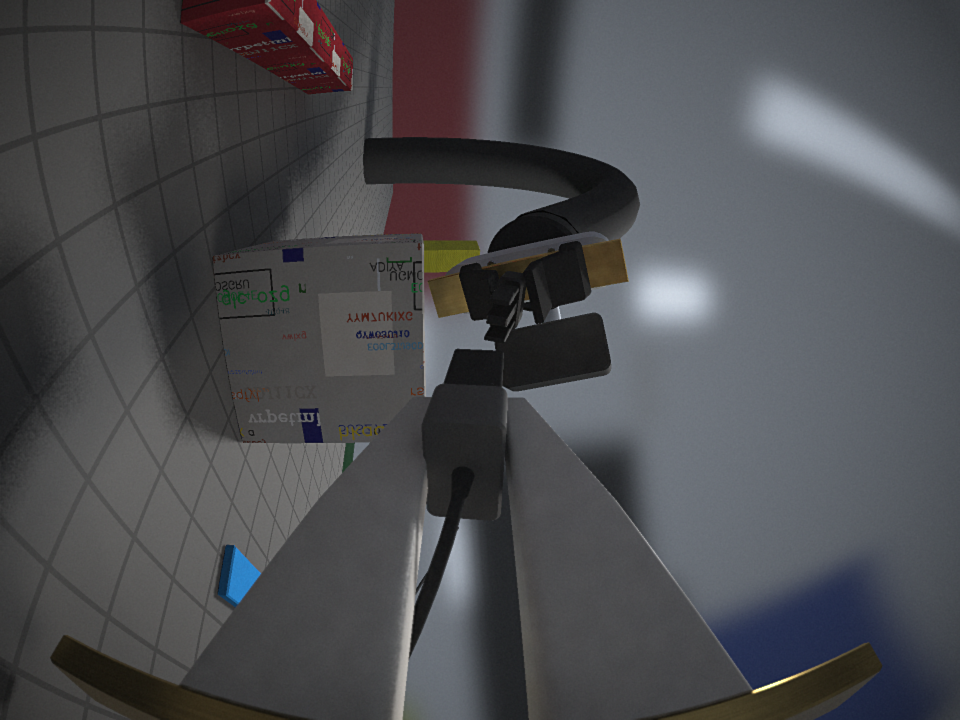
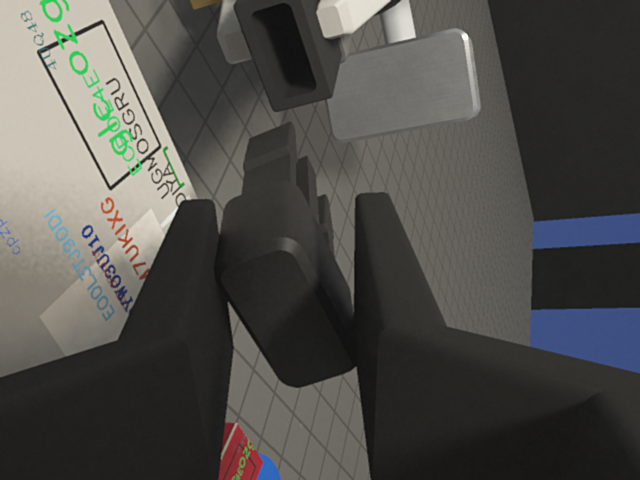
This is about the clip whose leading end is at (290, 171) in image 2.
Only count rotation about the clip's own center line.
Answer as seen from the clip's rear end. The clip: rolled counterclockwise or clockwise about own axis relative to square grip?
Counterclockwise
